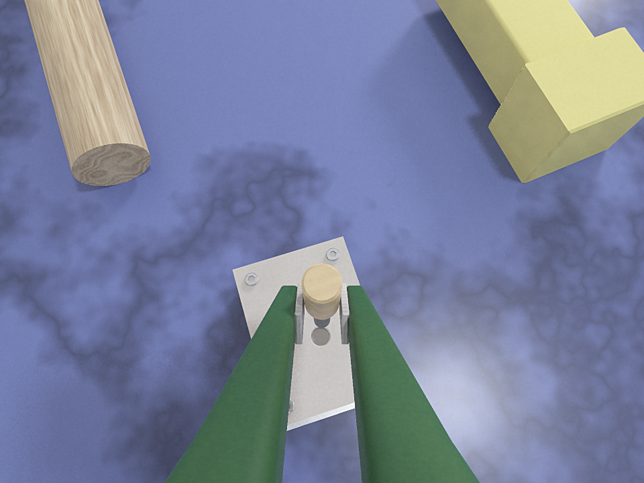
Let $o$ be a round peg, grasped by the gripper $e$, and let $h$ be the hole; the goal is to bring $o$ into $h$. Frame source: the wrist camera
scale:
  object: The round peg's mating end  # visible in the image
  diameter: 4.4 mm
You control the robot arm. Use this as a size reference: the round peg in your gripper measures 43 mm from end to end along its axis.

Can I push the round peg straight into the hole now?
Yes. It's lined up and straight, so guide it straight in.
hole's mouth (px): [320, 336]
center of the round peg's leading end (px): [321, 319]
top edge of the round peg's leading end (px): [321, 311]
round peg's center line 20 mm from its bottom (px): [321, 305]
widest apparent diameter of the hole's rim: 19 px
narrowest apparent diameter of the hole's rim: 19 px
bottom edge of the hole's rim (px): [320, 345]
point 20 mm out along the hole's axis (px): [320, 327]
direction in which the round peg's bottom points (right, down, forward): [0.00, 0.31, 0.95]
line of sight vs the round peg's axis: 9°
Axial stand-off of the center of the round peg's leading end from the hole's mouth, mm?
Can't tell exactly when looking along the axis: about 25 to 43 mm. A look from the side would settle it.
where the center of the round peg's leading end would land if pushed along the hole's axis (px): [321, 335]
